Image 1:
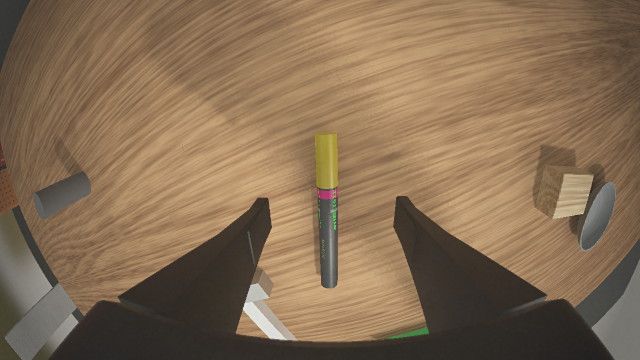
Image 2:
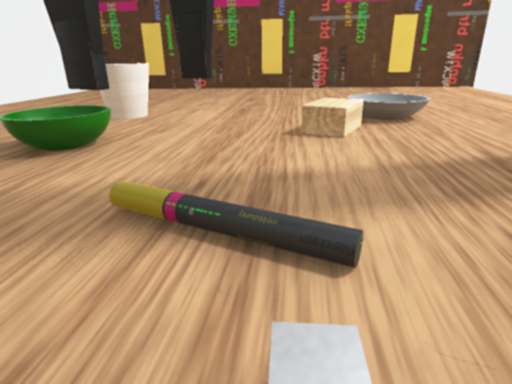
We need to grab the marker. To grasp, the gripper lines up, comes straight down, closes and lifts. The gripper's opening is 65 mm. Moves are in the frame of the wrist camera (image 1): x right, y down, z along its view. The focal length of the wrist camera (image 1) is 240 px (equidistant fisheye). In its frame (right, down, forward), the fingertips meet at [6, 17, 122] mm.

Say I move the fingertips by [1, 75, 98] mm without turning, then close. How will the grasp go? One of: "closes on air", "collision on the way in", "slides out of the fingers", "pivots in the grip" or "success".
success

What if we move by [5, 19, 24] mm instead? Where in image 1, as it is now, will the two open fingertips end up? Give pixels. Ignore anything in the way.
[286, 238] and [388, 237]

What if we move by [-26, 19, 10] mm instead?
[232, 240] and [342, 243]

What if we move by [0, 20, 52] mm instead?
[285, 230] and [372, 229]

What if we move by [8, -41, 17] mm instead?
[289, 140] and [398, 139]

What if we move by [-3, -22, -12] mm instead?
[259, 170] and [397, 168]

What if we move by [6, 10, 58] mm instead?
[293, 215] and [378, 214]

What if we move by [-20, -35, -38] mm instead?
[202, 135] and [373, 127]

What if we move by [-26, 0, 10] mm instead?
[231, 210] and [344, 211]
